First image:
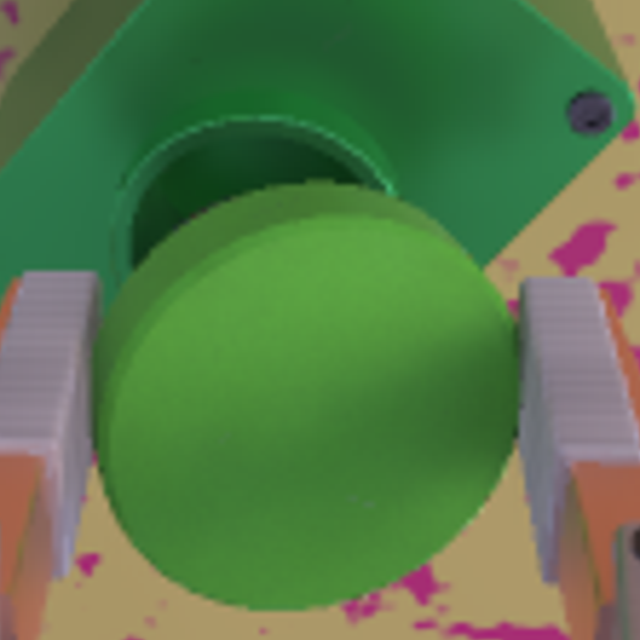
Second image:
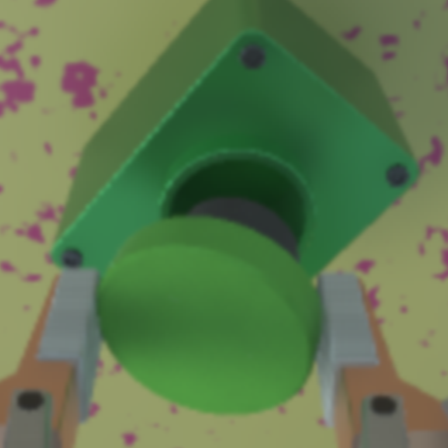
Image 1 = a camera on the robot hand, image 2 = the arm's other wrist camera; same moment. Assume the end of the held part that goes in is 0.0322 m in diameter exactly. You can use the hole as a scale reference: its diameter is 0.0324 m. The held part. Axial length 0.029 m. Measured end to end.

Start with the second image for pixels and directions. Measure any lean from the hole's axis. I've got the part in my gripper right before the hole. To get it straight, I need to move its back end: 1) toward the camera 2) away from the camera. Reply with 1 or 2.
1
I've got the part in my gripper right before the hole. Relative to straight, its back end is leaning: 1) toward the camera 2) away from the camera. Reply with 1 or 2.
2
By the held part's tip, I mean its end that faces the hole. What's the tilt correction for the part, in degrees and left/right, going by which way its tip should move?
16° left
